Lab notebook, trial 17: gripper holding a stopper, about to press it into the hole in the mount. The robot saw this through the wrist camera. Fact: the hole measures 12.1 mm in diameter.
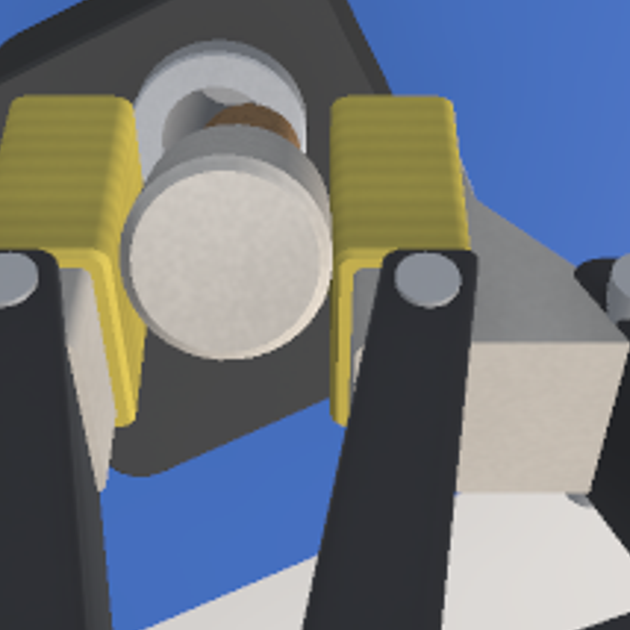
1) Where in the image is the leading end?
(248, 155)
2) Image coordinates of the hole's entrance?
(216, 139)
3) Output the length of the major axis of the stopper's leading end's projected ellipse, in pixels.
105 px
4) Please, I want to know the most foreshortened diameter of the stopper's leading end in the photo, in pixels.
102 px
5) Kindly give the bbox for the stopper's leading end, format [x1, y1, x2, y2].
[196, 103, 301, 205]
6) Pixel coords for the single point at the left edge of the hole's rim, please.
(162, 130)
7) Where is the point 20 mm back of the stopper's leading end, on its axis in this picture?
(237, 204)
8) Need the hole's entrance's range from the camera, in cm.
14.0 cm
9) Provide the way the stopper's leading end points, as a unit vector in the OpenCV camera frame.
[0.00, -0.20, 0.98]
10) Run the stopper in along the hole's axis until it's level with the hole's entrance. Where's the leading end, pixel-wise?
(250, 138)
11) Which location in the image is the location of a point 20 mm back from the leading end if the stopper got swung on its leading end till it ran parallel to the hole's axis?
(240, 222)
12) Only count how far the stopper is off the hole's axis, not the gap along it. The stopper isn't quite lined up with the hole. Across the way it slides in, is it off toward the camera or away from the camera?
toward
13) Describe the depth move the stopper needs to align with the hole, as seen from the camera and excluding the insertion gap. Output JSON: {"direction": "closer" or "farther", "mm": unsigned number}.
{"direction": "farther", "mm": 0.8}
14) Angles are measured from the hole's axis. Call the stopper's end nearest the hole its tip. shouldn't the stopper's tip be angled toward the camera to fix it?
yes
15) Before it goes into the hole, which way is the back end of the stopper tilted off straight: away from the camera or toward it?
The back end is tilted 5° toward the camera.
